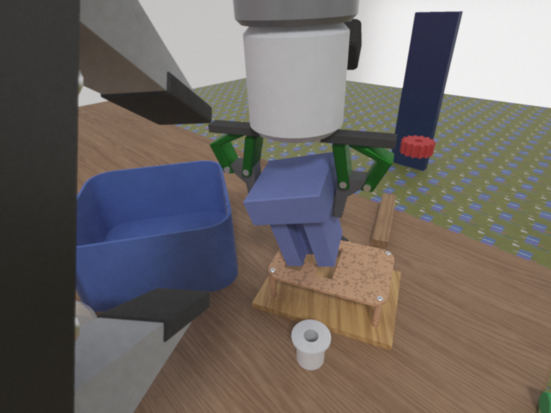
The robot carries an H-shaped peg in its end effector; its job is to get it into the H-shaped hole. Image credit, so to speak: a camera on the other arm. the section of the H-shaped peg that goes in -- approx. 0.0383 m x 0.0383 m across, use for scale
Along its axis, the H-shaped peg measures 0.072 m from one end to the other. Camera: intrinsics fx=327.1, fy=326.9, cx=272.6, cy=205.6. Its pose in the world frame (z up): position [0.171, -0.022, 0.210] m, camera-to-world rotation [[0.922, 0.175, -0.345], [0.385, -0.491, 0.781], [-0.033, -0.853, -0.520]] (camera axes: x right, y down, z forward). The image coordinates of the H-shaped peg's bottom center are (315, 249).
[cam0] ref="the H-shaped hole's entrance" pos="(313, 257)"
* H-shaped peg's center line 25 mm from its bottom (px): (307, 226)
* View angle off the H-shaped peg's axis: 48 degrees
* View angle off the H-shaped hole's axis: 50 degrees
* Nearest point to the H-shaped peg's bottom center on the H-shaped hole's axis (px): (314, 249)
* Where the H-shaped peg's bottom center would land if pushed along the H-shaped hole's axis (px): (315, 257)
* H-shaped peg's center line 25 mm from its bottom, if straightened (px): (317, 224)
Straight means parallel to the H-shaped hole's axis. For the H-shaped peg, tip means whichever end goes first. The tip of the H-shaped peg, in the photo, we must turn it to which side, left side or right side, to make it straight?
left
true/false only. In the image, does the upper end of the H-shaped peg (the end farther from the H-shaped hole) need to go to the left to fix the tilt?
false
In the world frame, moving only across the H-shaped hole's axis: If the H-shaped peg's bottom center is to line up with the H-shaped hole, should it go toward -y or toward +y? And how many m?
0.0000 m
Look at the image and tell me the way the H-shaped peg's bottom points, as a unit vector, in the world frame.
[0.25, 0.15, -0.96]
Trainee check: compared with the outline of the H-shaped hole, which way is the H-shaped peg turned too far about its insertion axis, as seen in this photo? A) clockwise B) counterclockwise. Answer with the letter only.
B
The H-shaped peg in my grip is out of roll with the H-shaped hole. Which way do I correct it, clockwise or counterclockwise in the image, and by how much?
Clockwise, by 3°.
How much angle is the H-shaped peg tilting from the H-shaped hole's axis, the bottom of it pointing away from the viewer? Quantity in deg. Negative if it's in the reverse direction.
5
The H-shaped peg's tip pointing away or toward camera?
away
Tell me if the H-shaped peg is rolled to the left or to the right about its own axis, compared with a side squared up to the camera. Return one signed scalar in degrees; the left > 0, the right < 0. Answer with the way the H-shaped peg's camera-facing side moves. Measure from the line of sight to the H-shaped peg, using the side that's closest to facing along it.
26
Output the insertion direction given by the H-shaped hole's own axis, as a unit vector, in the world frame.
[0.00, 0.00, -1.00]
